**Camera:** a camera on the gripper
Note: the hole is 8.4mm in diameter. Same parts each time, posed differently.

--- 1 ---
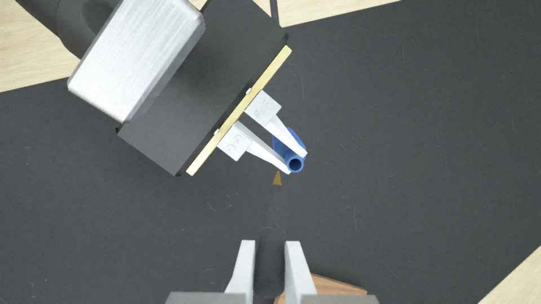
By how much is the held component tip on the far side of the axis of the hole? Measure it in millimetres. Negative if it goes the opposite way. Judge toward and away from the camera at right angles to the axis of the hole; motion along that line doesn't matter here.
1

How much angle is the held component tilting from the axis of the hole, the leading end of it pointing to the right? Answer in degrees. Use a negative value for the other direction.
8

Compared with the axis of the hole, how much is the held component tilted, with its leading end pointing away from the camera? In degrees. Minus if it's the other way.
-9
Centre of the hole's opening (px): (295, 164)
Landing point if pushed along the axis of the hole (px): (278, 170)
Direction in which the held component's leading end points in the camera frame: [0.07, -0.39, 0.92]

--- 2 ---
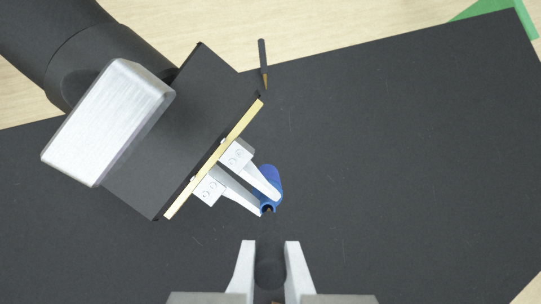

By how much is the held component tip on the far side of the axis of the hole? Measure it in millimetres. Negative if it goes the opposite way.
-2

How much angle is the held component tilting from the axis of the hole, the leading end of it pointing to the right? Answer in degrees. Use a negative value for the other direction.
0

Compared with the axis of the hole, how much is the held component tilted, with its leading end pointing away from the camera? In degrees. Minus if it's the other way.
6
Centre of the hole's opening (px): (267, 210)
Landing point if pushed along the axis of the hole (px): (268, 207)
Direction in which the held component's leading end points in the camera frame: [-0.01, -0.02, 1.00]

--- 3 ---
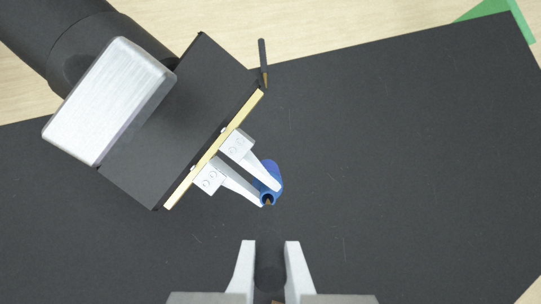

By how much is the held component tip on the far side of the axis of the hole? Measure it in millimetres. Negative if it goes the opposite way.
0

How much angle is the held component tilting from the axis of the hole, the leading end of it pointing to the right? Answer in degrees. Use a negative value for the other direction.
0

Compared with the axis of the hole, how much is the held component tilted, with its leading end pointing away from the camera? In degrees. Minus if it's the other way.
0
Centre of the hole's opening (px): (267, 199)
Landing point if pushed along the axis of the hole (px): (267, 198)
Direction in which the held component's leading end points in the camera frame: [-0.02, -0.12, 0.99]

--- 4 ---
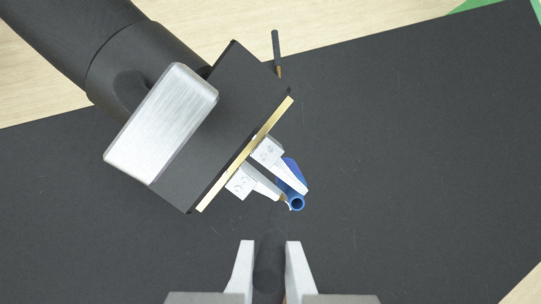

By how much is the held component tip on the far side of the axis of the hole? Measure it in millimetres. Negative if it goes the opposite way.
-13

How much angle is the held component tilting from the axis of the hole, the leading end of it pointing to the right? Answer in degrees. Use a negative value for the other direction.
7

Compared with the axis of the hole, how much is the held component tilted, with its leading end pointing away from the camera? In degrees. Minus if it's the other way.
2
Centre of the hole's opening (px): (297, 203)
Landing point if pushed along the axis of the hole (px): (281, 189)
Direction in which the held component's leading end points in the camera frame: [0.11, -0.17, 0.98]

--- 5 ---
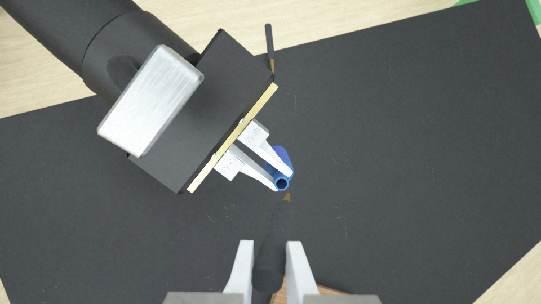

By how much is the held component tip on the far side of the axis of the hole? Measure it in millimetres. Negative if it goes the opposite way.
0

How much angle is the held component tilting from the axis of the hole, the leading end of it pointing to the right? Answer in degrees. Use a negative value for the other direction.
10

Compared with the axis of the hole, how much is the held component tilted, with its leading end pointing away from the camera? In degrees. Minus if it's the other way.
3
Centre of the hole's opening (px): (281, 183)
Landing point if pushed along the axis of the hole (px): (285, 182)
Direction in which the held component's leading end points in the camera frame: [0.16, -0.18, 0.97]

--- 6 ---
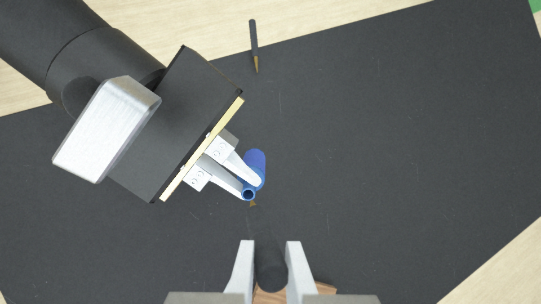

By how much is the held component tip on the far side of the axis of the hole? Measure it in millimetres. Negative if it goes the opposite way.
-9

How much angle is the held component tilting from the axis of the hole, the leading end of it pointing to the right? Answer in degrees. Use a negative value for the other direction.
-7

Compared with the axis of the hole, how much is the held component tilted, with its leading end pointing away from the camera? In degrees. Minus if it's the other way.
10
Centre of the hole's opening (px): (248, 194)
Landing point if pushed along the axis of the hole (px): (253, 184)
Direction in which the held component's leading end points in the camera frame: [-0.16, -0.11, 0.98]

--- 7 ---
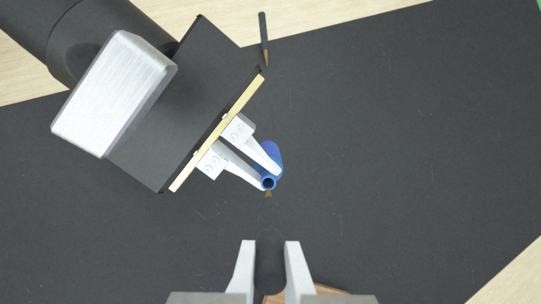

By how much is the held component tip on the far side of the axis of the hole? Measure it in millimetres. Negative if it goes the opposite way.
0

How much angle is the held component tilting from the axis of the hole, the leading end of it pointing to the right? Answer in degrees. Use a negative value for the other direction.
0

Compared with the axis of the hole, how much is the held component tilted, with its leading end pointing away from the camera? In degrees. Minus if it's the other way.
0
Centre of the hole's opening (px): (268, 183)
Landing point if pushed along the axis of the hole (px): (268, 183)
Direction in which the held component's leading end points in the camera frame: [-0.01, -0.22, 0.98]
